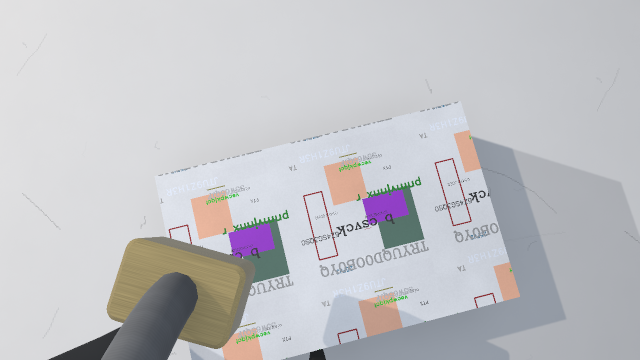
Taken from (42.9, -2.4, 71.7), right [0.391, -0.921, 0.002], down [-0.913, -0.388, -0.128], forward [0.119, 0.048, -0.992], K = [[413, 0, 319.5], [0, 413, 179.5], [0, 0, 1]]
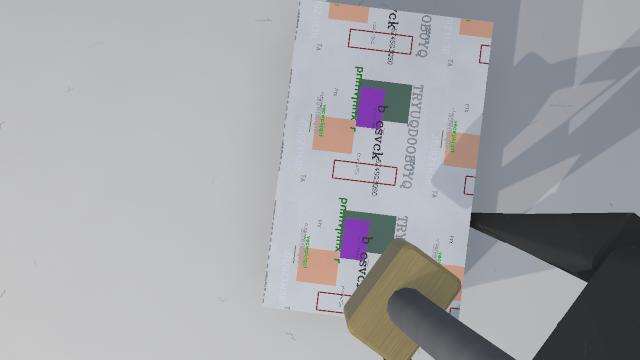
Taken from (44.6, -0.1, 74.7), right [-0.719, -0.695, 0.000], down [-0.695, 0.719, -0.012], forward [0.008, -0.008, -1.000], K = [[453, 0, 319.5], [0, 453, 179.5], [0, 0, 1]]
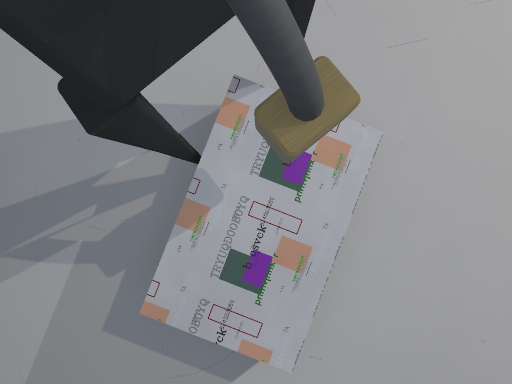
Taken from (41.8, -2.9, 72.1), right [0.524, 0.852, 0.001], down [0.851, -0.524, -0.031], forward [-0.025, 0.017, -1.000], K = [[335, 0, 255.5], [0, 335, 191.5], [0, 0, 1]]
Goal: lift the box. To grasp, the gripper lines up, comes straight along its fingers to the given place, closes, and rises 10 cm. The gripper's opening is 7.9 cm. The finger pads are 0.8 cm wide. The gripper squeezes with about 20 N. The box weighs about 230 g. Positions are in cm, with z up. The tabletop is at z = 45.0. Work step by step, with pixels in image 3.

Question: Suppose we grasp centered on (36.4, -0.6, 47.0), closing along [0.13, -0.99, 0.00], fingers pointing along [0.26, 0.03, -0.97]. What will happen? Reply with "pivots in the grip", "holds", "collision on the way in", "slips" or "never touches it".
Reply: Open fingertips: (203, 158) and (284, 92)
Their height above the table: 2.0 cm
Way in: clear.
The fingers overlap it by 3.2 cm from their tips.
They meet a corner or a slope.
That's too steep for friction to hold.
Answer: slips
